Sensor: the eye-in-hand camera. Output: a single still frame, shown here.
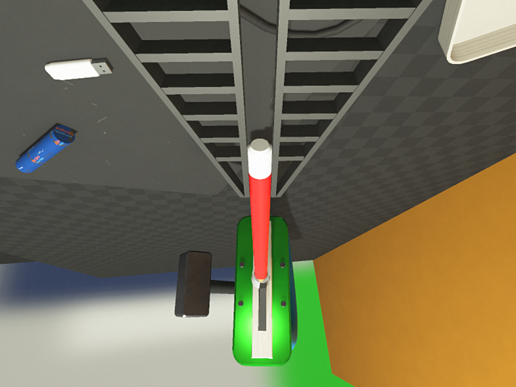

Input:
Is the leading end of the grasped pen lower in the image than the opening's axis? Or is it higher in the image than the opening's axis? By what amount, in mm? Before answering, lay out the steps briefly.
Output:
Leading end at (261, 283), opening at (261, 273)
Gap along the axis ≈ 2.9 mm
Pushed straight in, it lands at (261, 283)
Its miss has a component of 10.3 px down in the image
Scale that way ≈ 1.67 px/mm
Offset = 10.3 / 1.67 = 6.2 mm
Answer: Lower, 6.2 mm
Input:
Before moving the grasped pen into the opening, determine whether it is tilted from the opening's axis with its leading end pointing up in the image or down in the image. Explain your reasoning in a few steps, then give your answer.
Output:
Leading end at (261, 283)
50 mm back along its center line: (260, 248)
If it were straight, that would be at (261, 274)
The difference has a component of 27.1 px up in the image
At about 2.23 px/mm, that's 27.1 / 2.23 = 12.2 mm
Its back end leans asin(12.2 / 50) = 14° that way, so its leading end points down in the image
Answer: Down
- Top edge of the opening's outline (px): (260, 266)
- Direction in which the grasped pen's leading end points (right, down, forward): [0.01, 0.59, 0.81]
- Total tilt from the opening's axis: 14°
